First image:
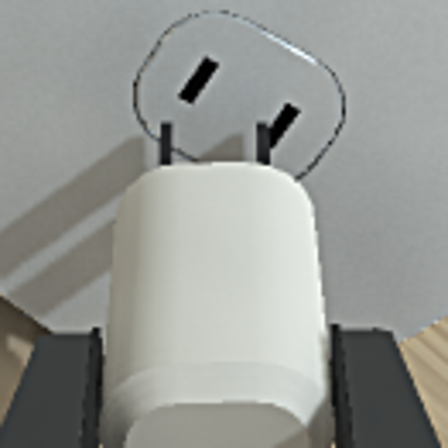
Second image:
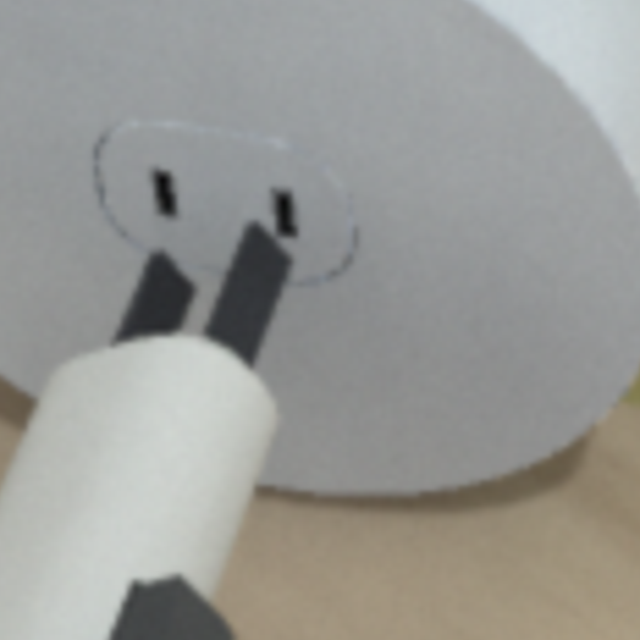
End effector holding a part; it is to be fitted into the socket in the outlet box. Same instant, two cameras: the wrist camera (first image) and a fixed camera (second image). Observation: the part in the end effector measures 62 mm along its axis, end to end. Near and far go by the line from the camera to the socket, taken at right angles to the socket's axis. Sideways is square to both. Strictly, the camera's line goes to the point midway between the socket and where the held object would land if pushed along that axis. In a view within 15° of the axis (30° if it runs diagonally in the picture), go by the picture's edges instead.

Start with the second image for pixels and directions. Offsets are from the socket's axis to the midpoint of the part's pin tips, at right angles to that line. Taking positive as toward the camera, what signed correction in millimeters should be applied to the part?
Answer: +5.7 mm
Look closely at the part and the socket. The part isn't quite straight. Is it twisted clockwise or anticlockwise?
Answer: anticlockwise
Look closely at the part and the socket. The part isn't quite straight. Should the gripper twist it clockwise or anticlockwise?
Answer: clockwise
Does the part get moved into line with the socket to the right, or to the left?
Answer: left
